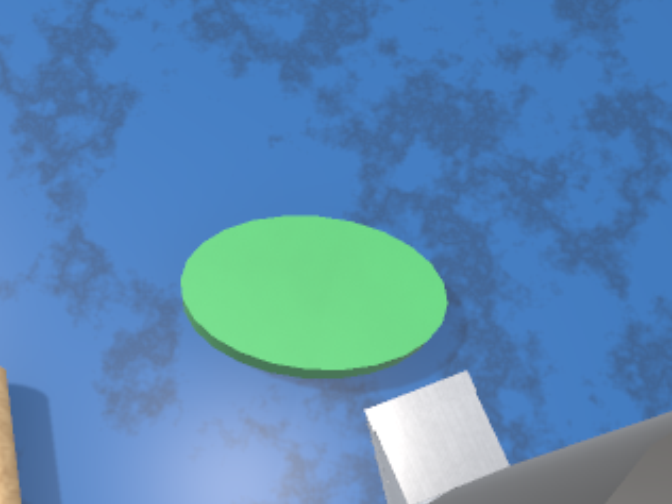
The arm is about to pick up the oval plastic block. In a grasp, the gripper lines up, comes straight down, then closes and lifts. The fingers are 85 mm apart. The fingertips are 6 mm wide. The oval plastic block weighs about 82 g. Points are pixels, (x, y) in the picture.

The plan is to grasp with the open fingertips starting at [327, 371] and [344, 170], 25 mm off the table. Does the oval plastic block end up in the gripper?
No.
